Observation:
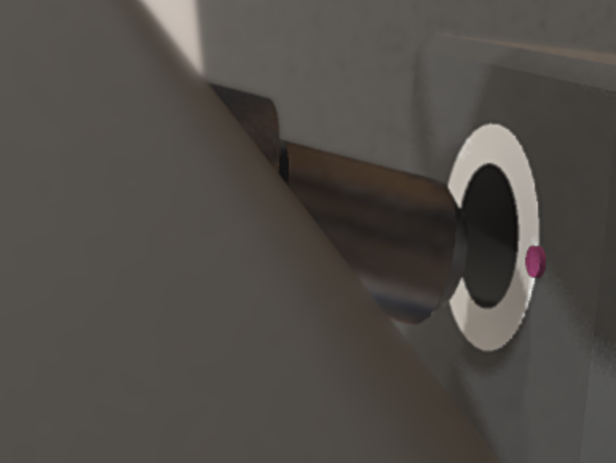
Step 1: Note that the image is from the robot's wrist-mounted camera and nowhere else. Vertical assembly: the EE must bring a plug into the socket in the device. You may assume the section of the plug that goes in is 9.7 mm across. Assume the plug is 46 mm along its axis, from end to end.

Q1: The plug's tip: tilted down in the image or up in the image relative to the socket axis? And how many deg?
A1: 8° down
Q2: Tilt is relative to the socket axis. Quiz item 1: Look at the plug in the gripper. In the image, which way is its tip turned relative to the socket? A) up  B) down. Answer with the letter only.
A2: B
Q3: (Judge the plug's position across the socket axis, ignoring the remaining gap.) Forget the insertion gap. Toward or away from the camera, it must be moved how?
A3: Away from the camera
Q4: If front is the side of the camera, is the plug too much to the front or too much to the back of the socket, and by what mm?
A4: Too much to the front, 3 mm.
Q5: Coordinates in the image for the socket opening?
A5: (487, 235)
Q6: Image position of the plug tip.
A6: (444, 256)
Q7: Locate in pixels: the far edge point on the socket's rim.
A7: (457, 232)
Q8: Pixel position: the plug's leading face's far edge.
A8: (424, 254)
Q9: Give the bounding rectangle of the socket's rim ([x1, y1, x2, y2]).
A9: [457, 162, 519, 308]
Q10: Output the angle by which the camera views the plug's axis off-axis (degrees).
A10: 68
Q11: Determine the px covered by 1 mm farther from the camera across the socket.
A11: 6.3
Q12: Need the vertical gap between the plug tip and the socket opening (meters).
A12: 0.004
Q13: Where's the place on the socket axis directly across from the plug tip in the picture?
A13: (428, 228)
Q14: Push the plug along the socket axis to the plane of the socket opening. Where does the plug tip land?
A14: (505, 263)
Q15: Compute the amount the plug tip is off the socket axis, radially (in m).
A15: 0.003
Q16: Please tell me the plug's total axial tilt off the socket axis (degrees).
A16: 8
